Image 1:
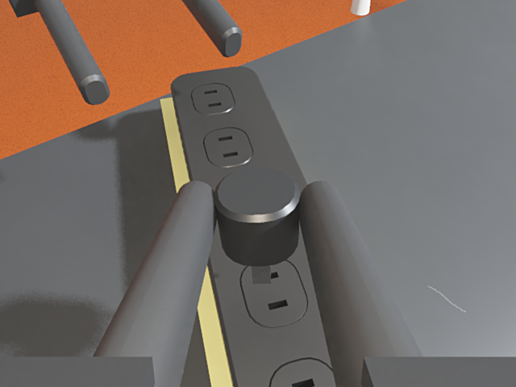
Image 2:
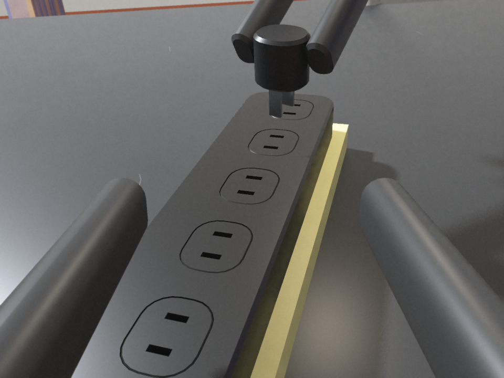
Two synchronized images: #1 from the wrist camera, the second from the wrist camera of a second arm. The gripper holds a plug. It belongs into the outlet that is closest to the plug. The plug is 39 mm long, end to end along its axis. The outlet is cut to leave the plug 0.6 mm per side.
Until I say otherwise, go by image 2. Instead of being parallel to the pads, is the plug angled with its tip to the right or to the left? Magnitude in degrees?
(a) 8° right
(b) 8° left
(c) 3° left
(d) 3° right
c
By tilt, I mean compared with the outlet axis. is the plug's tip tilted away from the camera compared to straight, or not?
yes
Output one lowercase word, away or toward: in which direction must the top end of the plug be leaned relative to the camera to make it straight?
away
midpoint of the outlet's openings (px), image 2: [273, 141]
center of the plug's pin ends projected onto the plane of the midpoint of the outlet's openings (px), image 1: [261, 291]
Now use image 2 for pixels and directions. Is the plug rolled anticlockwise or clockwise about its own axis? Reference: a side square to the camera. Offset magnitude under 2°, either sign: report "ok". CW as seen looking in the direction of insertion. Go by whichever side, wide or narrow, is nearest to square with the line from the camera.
clockwise
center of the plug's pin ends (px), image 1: [262, 267]
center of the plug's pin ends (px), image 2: [281, 110]
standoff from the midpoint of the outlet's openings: 18 mm
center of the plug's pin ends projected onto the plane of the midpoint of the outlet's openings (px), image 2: [282, 143]
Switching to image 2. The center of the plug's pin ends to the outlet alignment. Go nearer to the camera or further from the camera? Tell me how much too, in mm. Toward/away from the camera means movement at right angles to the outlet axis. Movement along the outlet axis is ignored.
further, 2 mm
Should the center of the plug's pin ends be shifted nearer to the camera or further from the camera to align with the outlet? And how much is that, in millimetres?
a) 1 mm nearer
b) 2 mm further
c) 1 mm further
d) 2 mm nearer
b
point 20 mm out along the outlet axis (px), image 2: [273, 105]
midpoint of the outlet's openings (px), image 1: [273, 290]
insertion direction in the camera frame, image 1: [0.00, 0.66, 0.75]
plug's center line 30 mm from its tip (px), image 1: [257, 210]
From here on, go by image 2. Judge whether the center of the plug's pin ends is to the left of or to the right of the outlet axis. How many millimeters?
right, 4 mm
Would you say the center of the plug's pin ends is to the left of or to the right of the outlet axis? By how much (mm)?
right, 4 mm
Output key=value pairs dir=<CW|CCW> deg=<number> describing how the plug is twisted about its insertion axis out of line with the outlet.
dir=CW deg=15
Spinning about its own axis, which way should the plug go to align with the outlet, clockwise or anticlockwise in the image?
It should go anticlockwise.
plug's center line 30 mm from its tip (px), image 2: [281, 51]
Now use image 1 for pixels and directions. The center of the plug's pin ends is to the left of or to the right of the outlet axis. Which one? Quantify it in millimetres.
left, 5 mm
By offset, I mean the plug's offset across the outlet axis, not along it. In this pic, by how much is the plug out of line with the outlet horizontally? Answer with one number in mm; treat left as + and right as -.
+5 mm
